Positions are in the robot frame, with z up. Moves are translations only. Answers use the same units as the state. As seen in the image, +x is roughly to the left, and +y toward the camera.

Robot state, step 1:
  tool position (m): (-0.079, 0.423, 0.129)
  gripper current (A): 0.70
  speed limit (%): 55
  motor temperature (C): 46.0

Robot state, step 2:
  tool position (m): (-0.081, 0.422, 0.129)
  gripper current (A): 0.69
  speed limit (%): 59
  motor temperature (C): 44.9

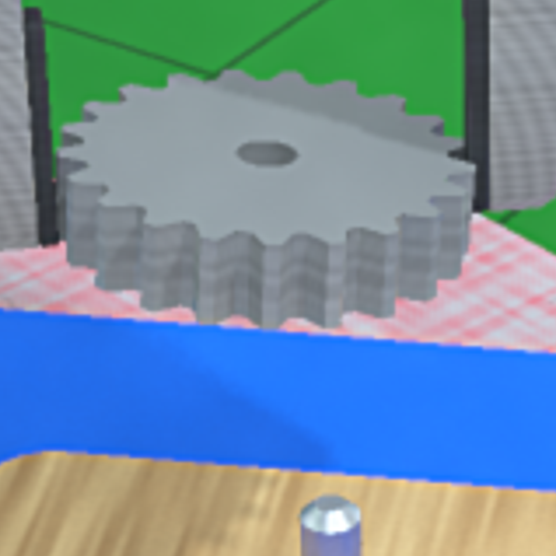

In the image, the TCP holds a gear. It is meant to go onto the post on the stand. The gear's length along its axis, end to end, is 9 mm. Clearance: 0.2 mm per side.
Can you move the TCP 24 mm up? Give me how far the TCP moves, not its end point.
(0.000, 0.000, 0.024)
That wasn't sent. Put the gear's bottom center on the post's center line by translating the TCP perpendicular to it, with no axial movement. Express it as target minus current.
(-0.011, 0.038, 0.000)
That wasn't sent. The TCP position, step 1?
(-0.079, 0.423, 0.129)
